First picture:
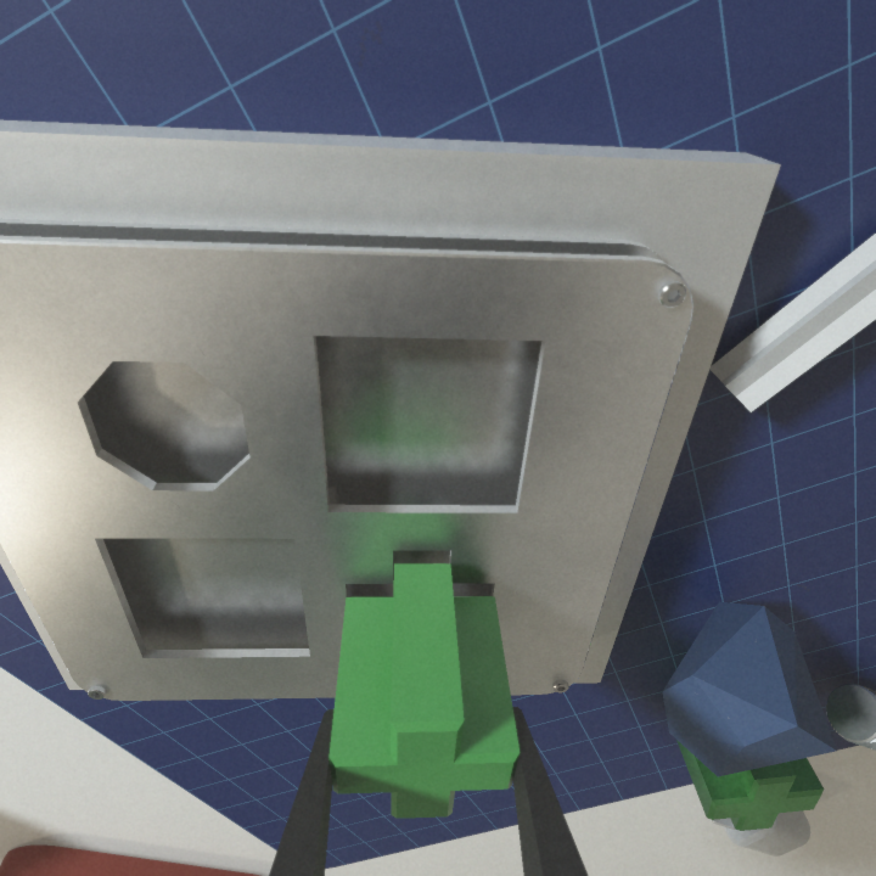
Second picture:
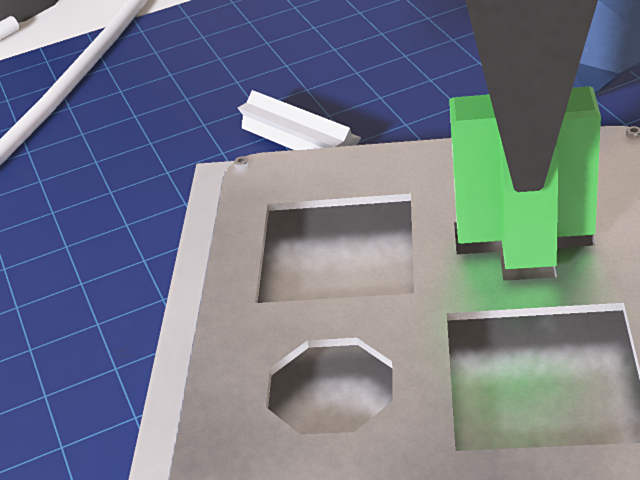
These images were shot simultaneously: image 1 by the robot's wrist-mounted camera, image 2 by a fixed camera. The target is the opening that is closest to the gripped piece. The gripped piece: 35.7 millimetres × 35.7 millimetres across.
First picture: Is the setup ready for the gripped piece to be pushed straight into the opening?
Yes. It's lined up and straight, so push it straight in.
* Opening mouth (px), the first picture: x=420, y=602
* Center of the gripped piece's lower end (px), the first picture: x=420, y=610
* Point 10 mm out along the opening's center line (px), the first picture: x=420, y=636
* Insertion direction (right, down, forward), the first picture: [-0.04, -0.57, 0.82]
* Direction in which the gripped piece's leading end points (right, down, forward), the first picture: [-0.05, -0.57, 0.82]
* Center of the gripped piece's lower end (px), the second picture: x=524, y=226
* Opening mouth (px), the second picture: x=523, y=233
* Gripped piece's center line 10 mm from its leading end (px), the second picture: x=523, y=197
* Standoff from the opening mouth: 2.4 mm
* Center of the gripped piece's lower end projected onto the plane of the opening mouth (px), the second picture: x=524, y=233
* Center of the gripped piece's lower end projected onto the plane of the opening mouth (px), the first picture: x=420, y=602
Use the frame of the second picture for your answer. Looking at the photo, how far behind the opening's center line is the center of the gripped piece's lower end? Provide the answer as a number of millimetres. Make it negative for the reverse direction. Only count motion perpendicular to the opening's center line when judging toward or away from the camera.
0.0
